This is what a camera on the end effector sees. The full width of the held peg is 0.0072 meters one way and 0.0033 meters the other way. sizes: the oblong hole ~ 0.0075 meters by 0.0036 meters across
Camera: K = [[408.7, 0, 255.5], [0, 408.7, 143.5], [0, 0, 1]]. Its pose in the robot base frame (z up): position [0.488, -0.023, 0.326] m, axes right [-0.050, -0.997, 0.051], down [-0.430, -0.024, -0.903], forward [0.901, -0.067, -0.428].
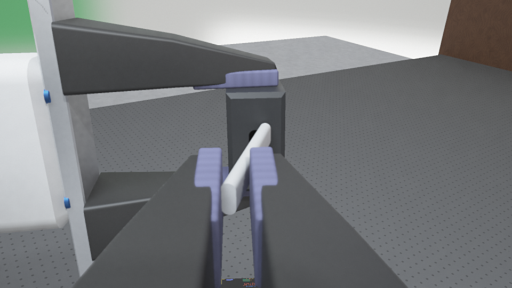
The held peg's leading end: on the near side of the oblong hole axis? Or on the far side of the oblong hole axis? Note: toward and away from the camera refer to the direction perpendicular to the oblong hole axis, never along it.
Near side

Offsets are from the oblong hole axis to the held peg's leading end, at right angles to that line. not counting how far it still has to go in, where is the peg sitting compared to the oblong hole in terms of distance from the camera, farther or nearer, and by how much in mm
nearer, 2.1 mm

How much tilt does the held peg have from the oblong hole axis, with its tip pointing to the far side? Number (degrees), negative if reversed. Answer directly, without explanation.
3

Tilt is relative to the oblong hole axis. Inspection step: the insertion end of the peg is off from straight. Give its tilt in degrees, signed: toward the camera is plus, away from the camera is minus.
-3°

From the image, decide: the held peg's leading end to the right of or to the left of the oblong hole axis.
Right

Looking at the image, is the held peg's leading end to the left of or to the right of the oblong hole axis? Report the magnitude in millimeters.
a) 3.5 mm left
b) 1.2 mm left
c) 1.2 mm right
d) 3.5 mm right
d

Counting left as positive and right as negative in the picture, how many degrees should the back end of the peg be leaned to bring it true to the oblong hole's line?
-14°

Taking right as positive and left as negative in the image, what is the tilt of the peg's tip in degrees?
14°

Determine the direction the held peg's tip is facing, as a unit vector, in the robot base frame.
[0.96, -0.25, -0.09]

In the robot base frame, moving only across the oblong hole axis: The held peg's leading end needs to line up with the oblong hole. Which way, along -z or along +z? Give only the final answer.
-z

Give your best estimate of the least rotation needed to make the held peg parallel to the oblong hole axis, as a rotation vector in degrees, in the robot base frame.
[1, 1, 14]

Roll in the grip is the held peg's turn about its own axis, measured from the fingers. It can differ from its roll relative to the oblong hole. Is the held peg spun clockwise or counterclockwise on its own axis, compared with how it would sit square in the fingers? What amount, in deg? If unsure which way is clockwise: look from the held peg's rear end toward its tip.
0°
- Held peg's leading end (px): (265, 134)
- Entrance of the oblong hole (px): (254, 141)
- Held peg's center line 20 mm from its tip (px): (251, 158)
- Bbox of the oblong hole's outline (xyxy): [248, 130, 260, 153]
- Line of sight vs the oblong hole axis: 20°
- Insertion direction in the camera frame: [-0.05, -0.34, 0.94]
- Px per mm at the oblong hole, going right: 3.2
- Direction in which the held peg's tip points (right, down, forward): [0.20, -0.33, 0.92]
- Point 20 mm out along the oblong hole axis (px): (258, 167)
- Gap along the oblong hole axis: 1.0 mm
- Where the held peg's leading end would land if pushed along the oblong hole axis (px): (264, 133)
